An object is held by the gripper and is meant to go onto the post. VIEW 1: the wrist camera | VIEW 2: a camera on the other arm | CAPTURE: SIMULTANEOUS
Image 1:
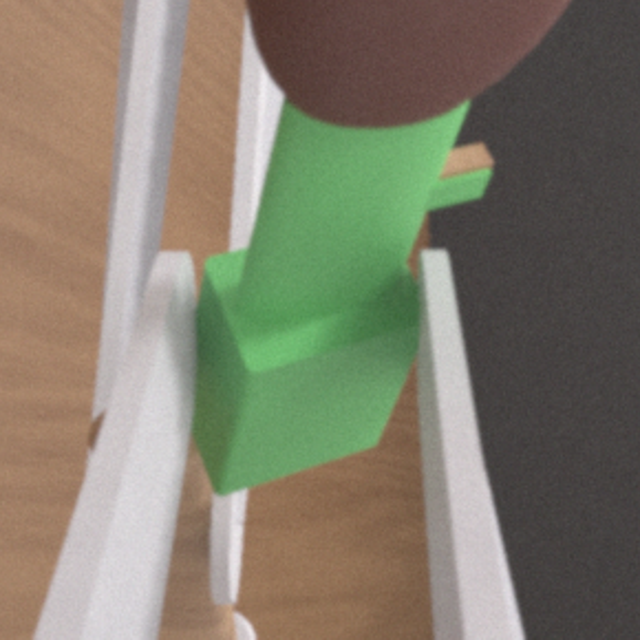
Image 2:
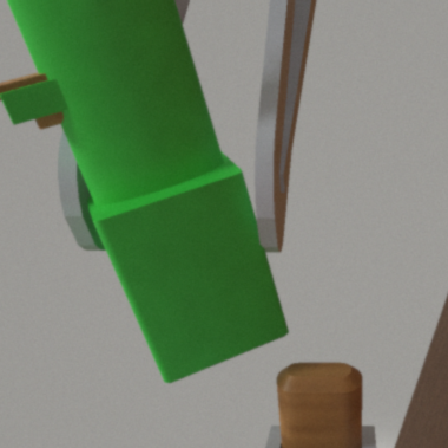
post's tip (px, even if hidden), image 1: (146, 426)
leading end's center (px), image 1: (277, 419)
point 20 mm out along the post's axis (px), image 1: (121, 313)
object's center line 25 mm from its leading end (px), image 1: (326, 268)
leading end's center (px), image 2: (219, 339)
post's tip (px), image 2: (319, 369)
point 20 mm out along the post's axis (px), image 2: (314, 232)
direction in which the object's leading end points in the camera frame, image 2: [0.19, 0.82, 0.55]
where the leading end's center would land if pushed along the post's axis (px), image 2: (222, 364)
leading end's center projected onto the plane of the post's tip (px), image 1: (279, 439)

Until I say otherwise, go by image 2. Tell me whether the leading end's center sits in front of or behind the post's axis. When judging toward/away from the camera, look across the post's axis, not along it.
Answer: behind

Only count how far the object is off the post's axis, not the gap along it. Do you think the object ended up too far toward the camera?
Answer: No

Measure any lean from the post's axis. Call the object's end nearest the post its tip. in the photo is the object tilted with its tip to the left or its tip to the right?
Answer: right

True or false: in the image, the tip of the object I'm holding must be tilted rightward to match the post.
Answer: False

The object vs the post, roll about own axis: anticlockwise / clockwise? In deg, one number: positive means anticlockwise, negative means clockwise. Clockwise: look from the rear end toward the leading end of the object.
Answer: 25

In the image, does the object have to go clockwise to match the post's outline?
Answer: Yes.

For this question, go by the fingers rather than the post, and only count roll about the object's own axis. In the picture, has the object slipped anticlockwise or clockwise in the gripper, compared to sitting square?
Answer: anticlockwise

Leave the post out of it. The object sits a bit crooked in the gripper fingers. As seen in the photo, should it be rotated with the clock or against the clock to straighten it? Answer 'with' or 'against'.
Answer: with
